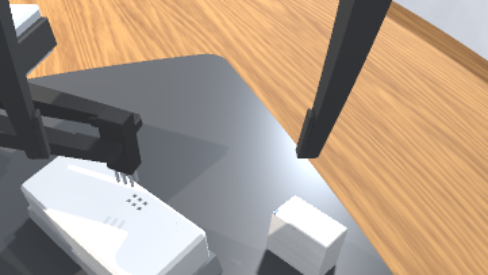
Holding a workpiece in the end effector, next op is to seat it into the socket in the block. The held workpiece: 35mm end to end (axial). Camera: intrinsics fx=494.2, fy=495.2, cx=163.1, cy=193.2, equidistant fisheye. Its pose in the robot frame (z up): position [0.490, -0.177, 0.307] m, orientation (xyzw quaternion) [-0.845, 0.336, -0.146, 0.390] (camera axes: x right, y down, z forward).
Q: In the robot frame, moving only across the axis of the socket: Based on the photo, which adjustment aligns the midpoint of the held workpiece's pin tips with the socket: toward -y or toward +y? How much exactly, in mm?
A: -y, 2.2 mm
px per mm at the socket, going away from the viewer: 1.7

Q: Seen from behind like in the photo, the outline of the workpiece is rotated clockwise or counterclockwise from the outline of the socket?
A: counterclockwise
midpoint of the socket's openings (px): (136, 202)

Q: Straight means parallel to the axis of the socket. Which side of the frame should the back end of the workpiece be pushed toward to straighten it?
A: Left

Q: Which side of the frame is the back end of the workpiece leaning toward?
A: Right

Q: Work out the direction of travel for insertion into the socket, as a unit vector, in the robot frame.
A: [0.21, 0.00, -0.98]
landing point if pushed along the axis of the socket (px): (133, 199)

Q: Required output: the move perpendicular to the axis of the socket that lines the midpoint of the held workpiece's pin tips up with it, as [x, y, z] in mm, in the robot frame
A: [-0.2, -2.2, -0.1]

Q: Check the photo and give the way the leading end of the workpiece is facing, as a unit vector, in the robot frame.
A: [0.13, 0.02, -0.99]

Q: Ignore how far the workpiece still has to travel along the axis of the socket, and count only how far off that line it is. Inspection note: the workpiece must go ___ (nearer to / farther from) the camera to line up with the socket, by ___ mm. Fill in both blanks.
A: Nearer to, 2.1 mm

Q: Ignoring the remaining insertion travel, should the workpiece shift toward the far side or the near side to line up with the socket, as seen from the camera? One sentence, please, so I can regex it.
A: It should shift toward the near side.

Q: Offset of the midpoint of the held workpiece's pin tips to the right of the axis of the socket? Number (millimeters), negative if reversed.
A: -0.8
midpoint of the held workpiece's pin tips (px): (127, 181)
